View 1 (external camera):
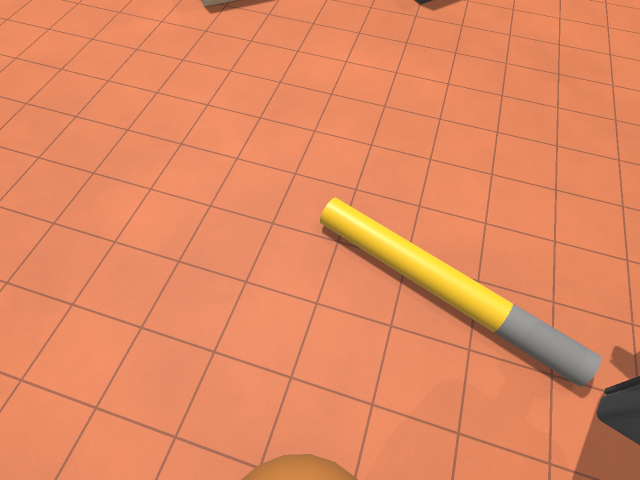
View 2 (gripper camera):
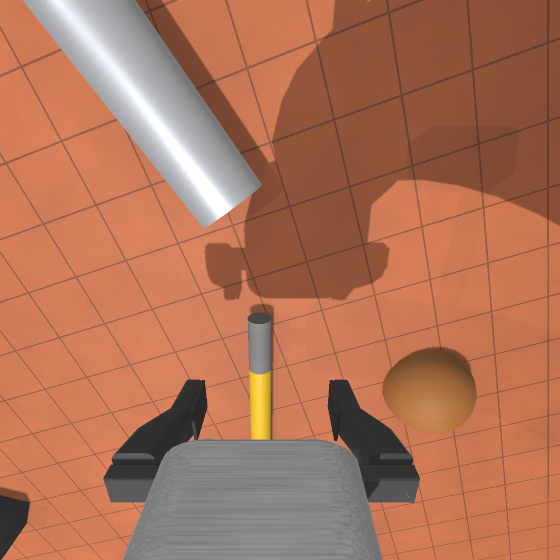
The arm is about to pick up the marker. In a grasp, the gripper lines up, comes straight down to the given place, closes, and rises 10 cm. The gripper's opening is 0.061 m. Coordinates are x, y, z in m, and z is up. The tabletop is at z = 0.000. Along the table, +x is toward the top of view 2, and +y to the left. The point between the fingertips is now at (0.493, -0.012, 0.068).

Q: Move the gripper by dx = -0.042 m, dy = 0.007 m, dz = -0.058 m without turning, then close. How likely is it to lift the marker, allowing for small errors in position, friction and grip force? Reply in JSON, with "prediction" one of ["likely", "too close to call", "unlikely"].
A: {"prediction": "too close to call"}

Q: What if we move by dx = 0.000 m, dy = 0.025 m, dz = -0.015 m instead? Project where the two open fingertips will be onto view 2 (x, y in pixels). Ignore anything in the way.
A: (167, 373) and (279, 373)

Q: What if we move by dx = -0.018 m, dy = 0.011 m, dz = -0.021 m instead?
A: (198, 391) and (302, 391)
